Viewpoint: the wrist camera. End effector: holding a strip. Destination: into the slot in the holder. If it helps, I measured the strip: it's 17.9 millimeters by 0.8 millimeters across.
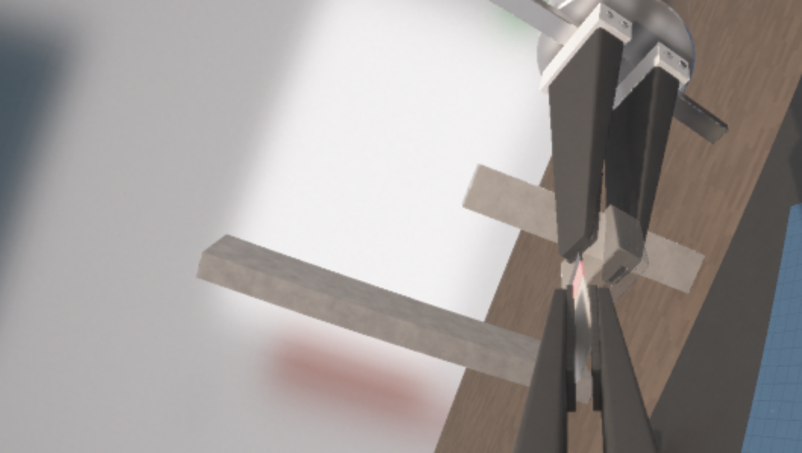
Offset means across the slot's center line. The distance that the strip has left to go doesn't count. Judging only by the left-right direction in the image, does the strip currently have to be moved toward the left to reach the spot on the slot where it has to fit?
No
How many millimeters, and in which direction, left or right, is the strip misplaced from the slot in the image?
9.2 mm, left
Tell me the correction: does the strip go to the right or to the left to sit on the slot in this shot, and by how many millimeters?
To the right, 9.2 millimeters
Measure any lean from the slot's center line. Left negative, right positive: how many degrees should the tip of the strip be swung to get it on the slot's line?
3°
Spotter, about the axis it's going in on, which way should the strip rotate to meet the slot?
Clockwise
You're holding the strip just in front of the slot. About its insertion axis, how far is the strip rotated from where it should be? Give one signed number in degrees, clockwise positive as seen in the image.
-21°
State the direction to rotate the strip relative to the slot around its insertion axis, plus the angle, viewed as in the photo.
clockwise, 21°
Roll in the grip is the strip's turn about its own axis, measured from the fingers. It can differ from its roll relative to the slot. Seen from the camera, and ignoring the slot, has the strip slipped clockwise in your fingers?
Yes
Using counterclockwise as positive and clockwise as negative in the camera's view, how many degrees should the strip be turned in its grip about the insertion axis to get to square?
+15°
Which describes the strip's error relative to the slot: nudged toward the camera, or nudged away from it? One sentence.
It's nudged toward the camera.
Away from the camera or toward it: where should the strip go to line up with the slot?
Away from it
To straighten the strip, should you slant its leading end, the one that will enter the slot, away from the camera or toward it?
away
